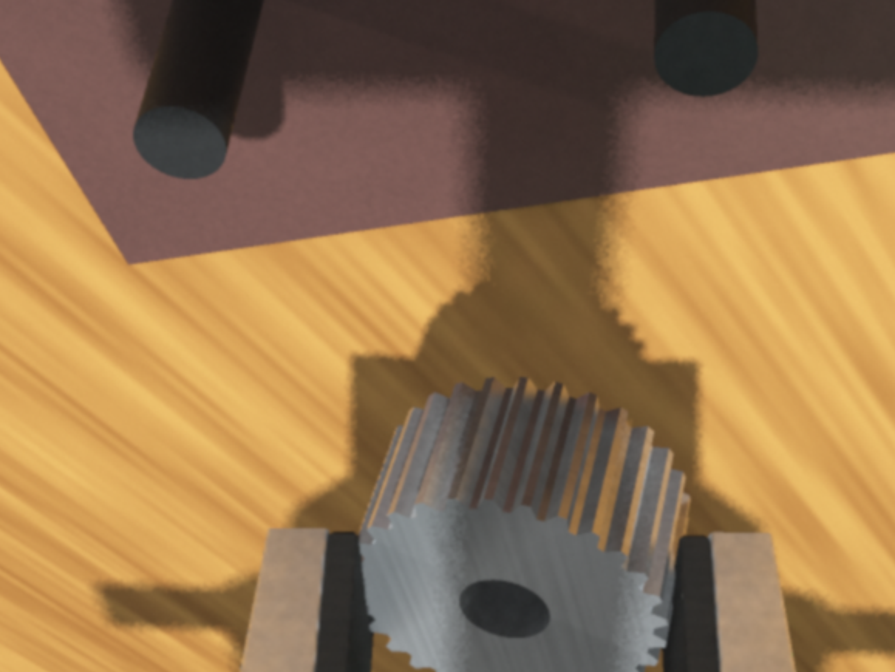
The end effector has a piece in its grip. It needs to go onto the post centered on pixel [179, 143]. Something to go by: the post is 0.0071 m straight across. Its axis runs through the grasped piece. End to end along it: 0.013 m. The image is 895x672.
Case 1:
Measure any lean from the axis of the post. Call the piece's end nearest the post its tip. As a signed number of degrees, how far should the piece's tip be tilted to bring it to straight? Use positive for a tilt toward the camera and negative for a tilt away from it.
+4°
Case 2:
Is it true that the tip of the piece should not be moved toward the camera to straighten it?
No
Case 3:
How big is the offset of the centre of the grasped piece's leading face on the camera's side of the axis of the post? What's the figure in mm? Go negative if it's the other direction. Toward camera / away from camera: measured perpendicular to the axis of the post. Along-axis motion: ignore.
-24.0
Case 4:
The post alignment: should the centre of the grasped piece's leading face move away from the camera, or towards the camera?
towards
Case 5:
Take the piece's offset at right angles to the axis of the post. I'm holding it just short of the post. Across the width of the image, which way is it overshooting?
To the right.
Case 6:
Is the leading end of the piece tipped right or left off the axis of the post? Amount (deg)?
9° right
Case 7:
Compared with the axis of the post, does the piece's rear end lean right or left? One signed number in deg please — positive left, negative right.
9
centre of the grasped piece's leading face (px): [536, 489]
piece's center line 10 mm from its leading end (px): [513, 577]
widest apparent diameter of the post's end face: 96 px
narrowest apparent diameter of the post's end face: 68 px
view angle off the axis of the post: 44°
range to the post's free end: 11.9 cm
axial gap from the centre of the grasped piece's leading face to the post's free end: 9.2 mm
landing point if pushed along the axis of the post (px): [542, 407]
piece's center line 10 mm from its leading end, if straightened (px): [530, 586]
